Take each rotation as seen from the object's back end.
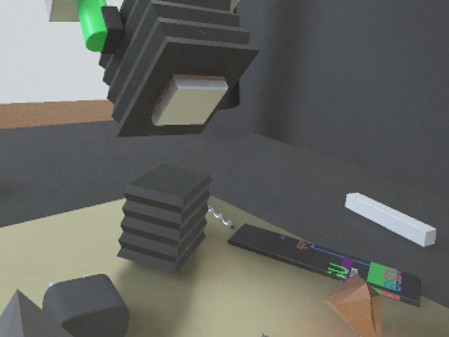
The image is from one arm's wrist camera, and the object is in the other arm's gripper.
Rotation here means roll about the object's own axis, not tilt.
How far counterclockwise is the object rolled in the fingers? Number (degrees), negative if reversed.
6.9
